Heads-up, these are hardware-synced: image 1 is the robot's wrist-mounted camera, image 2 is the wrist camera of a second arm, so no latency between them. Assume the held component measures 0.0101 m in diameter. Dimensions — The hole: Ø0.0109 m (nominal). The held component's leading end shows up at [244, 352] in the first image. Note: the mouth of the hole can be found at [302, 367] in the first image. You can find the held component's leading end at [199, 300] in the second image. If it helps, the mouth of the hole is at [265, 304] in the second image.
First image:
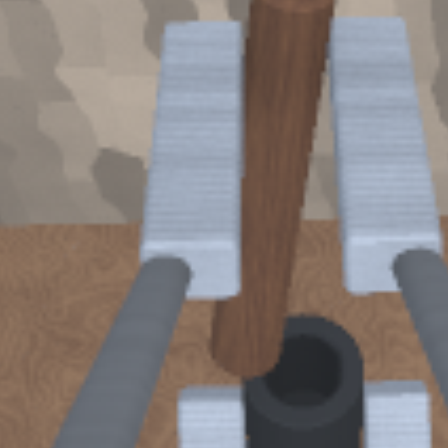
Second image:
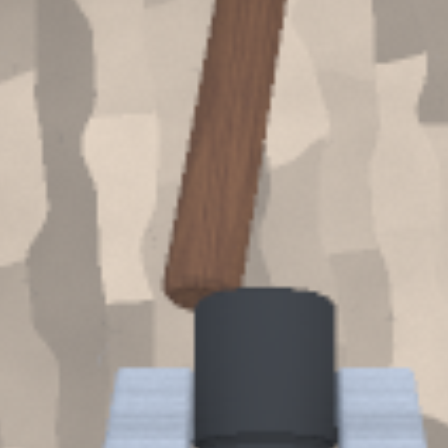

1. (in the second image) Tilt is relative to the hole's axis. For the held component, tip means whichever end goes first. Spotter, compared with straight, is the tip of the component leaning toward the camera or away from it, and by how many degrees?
Toward the camera, 10°

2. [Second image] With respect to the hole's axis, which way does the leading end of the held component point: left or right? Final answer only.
Left

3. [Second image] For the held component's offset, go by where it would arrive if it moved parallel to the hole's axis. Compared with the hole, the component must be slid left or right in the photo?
Right

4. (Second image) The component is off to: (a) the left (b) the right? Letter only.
a

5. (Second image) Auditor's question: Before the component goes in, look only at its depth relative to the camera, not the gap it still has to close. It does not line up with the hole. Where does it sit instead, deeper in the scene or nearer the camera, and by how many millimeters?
Deeper in the scene, 2 mm

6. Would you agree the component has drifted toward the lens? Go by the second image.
No
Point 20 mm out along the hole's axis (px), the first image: [301, 290]
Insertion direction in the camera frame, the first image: [0.02, 0.75, 0.66]
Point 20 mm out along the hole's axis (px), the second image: [265, 154]
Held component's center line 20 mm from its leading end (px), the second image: [222, 165]
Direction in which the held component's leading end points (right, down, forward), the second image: [-0.13, 0.87, -0.48]
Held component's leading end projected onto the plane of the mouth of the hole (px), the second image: [199, 308]
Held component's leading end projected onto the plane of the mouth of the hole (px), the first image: [244, 356]
